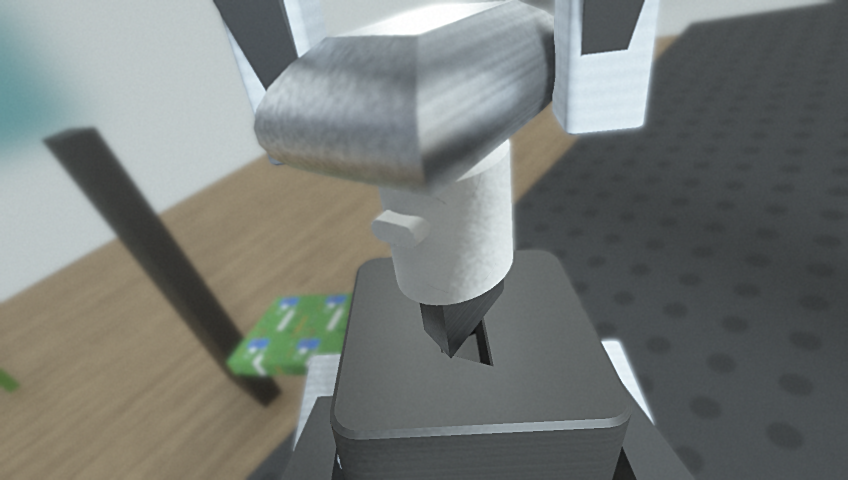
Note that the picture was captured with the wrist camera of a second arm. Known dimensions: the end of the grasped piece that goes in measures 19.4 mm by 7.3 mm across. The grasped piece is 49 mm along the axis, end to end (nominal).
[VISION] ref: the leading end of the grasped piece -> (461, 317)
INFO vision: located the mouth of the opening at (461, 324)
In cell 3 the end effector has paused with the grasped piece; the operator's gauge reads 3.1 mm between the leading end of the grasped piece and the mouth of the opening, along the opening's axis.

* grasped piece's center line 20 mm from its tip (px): (450, 221)
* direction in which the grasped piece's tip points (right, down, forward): [0.13, 0.84, 0.53]
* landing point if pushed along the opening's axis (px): (461, 330)
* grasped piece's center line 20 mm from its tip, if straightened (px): (461, 218)
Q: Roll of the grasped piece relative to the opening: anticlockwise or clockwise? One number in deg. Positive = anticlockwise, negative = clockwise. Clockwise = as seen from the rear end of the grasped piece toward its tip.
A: -36
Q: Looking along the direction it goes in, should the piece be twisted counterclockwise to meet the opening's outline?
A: Yes.
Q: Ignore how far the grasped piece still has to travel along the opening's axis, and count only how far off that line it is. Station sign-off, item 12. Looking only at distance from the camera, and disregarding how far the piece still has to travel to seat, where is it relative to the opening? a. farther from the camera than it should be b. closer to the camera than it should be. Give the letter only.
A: b
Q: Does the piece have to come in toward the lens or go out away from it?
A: out
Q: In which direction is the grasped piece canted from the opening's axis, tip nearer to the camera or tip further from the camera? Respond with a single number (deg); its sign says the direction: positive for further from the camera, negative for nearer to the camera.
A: 1
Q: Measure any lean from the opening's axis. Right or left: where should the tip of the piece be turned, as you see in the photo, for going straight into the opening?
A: left
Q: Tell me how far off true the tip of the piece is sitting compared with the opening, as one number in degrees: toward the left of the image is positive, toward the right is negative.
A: -5°
